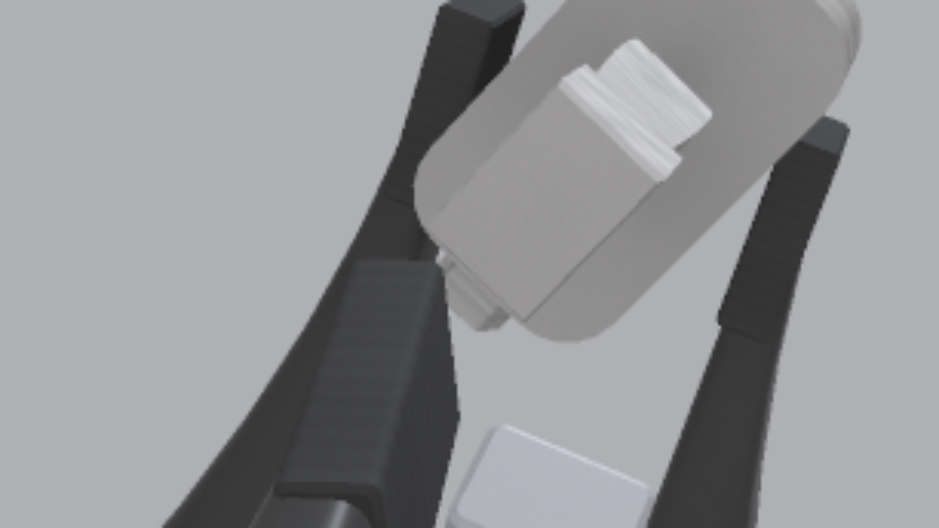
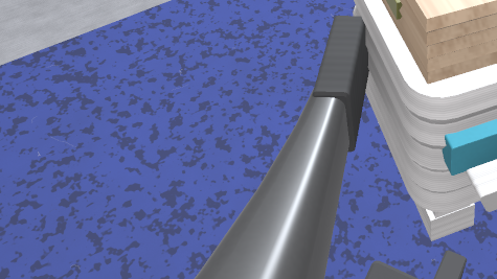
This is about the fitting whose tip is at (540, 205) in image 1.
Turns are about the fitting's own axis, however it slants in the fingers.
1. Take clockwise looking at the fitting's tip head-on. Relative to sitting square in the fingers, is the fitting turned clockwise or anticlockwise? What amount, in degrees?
23.8° clockwise
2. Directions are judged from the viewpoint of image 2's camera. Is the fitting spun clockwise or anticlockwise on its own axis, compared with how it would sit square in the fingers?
Anticlockwise
